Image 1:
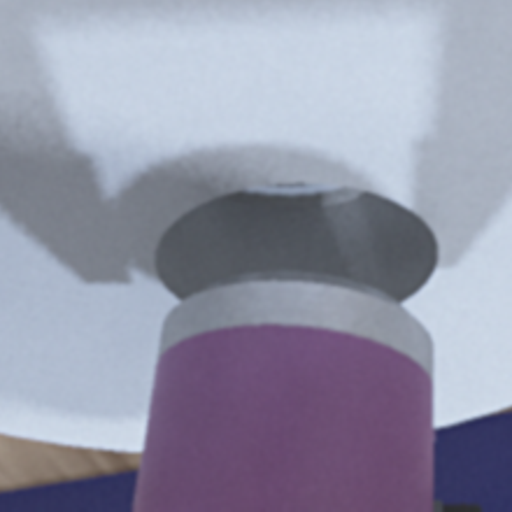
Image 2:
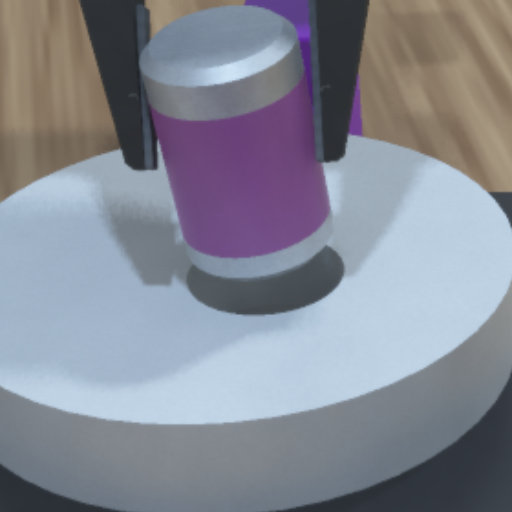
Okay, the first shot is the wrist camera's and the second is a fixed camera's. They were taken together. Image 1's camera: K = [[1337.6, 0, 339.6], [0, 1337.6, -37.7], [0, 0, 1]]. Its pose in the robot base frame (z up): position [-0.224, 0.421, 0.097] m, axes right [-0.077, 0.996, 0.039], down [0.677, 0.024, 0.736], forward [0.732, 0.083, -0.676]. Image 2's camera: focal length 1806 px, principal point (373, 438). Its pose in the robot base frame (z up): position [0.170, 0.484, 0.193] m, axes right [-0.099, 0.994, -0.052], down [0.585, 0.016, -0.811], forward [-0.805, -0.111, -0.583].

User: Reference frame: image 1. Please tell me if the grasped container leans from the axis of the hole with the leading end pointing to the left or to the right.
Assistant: Right
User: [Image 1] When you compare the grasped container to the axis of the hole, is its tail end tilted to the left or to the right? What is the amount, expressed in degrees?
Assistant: Left, 6°
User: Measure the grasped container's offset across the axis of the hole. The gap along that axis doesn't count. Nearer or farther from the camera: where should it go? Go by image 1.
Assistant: nearer
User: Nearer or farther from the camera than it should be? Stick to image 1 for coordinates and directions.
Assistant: farther
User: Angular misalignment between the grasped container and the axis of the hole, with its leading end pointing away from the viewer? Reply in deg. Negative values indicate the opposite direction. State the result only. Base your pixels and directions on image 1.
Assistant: -3
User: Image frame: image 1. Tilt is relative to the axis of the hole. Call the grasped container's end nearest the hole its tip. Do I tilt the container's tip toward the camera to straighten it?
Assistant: No.
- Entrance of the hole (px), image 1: (297, 262)
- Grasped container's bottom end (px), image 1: (299, 324)
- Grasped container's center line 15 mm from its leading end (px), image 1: (286, 480)
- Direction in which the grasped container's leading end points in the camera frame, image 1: [0.06, -0.77, 0.64]
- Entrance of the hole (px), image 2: (265, 273)
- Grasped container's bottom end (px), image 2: (262, 245)
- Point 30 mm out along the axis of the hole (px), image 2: (250, 120)
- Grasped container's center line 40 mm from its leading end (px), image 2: (216, 39)
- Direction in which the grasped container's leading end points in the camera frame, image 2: [0.15, 0.78, 0.61]
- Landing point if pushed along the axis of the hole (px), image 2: (265, 276)
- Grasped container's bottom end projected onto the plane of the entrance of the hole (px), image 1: (298, 267)
